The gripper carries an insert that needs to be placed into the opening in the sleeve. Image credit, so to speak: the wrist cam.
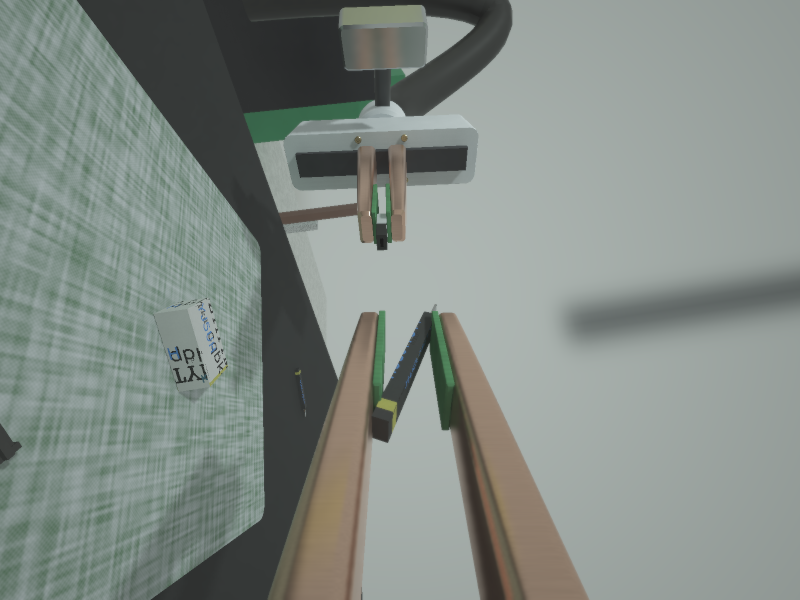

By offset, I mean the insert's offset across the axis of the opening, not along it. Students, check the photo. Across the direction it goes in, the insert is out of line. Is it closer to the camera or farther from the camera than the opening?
Farther
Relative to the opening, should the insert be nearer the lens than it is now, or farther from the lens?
Nearer
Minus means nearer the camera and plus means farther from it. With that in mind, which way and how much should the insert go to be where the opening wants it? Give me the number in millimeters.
-17.7 mm
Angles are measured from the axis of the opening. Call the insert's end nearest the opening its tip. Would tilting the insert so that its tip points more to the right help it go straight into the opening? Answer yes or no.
no
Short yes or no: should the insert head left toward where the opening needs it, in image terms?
Yes
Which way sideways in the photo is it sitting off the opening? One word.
right
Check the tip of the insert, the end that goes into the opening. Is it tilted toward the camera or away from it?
Away from it
